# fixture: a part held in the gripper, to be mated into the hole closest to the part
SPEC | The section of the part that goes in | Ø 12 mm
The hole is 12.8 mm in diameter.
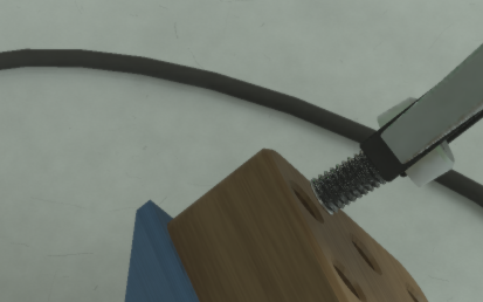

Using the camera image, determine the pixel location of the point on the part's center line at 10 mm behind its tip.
(350, 179)
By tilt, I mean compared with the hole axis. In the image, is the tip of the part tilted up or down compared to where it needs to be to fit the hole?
up
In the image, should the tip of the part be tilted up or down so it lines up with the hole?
down
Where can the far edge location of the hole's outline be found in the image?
(310, 199)
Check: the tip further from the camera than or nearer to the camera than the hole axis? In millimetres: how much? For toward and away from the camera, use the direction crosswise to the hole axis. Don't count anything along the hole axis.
5.6 mm nearer
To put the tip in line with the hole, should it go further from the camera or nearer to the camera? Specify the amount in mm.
5.6 mm further
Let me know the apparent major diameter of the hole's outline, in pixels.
45
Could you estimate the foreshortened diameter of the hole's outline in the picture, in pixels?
8
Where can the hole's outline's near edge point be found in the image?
(303, 204)
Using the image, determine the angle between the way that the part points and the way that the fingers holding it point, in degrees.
7.0
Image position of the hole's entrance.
(306, 201)
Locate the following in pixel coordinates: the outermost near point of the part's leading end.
(317, 200)
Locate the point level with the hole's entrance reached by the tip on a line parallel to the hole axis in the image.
(307, 207)
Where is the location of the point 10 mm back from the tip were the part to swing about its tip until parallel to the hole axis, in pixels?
(348, 176)
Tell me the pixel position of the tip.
(320, 197)
